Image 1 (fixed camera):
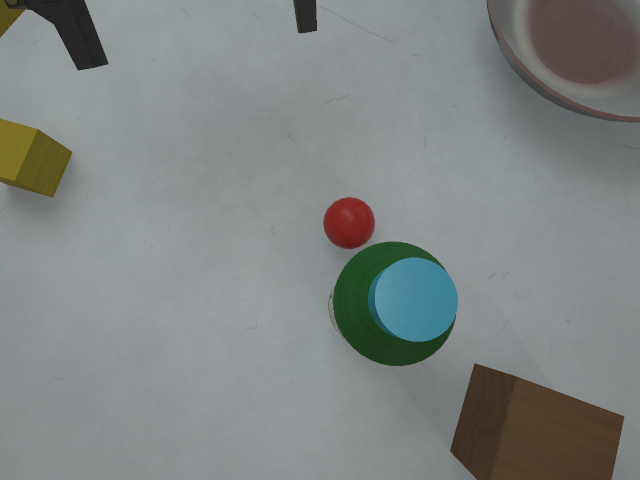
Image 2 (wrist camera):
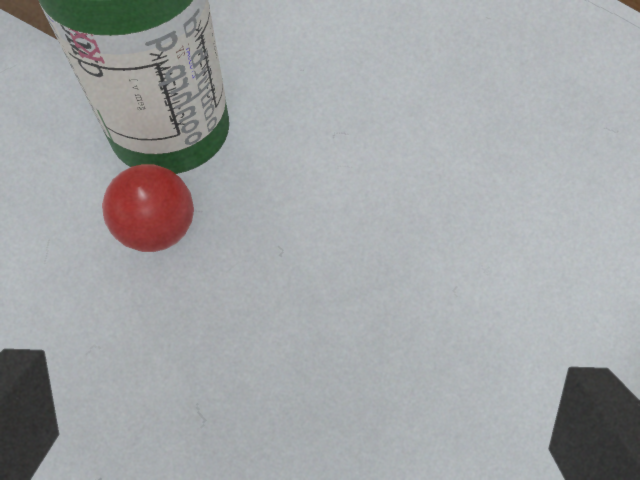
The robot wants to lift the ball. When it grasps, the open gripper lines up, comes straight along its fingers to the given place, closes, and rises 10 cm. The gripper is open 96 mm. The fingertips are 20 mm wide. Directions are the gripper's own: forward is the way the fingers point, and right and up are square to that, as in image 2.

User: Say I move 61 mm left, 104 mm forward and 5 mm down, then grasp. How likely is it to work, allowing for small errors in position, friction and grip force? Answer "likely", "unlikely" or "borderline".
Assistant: likely
